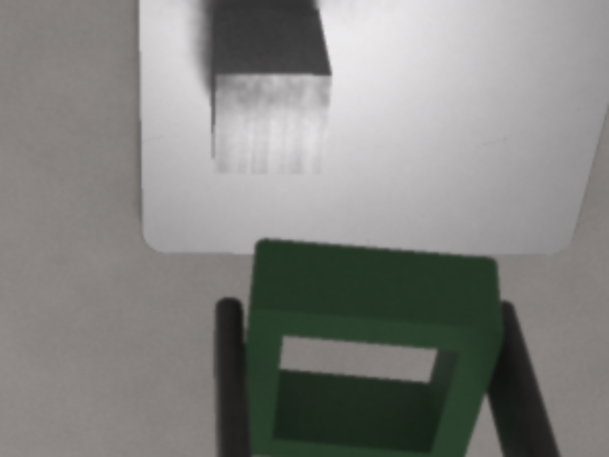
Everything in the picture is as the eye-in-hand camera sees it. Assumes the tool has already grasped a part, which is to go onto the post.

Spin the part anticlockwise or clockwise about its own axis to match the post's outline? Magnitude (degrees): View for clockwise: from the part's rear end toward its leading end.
Anticlockwise, 0.5°
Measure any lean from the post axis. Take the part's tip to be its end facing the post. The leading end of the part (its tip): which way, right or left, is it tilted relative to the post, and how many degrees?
Right, 7.9°
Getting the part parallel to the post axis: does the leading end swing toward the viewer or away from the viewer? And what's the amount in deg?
Away, 7.6°
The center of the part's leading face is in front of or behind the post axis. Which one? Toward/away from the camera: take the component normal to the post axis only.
Behind
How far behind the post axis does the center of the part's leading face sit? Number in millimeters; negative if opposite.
3
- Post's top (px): (271, 125)
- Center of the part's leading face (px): (361, 325)
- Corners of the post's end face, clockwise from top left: (216, 74), (332, 75), (322, 174), (213, 173)
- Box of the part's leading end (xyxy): [243, 235, 499, 404]
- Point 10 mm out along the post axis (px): (275, 162)
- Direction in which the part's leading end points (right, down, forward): [0.11, -0.75, 0.65]
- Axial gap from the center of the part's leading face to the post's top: 44 mm
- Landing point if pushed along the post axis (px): (327, 132)
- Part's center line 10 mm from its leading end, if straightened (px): (372, 382)
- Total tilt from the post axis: 10.9°
